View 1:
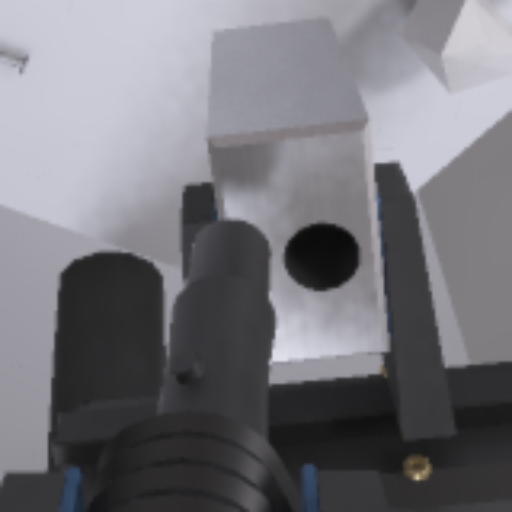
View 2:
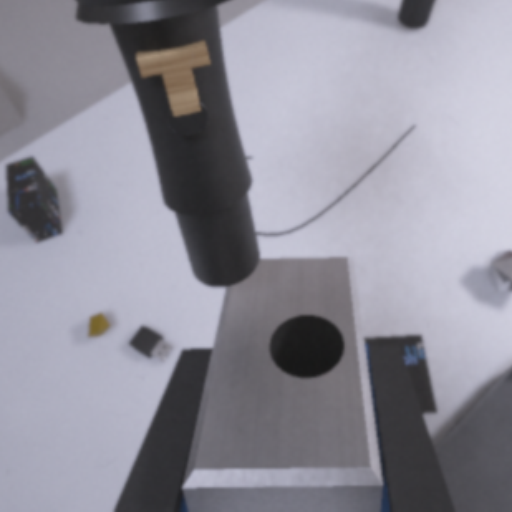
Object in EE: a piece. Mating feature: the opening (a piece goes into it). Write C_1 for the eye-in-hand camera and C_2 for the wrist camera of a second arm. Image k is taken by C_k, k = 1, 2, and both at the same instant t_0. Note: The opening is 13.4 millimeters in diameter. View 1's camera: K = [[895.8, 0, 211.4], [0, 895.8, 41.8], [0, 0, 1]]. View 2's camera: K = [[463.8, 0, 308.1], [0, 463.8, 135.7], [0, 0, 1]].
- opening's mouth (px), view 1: (322, 257)
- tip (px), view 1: (231, 250)
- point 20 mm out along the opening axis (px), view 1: (335, 326)
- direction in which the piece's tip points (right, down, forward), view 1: [0.09, -0.35, 0.93]
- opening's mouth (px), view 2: (306, 344)
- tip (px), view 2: (227, 262)
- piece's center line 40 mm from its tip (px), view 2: (175, 58)
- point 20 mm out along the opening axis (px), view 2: (304, 256)
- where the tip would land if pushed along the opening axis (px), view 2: (232, 305)
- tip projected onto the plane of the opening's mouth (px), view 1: (231, 218)
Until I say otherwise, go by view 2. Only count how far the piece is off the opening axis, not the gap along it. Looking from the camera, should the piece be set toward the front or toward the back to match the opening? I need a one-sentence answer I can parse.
It should be set toward the front.
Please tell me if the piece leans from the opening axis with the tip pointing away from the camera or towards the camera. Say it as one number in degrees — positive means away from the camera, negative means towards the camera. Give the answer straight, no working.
2
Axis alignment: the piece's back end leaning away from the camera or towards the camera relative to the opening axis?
towards
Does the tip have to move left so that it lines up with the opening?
no
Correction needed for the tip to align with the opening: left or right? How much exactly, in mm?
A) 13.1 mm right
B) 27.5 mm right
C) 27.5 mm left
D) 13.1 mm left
A
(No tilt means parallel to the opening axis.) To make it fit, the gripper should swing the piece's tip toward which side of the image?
Left
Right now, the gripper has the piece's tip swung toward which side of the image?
Right
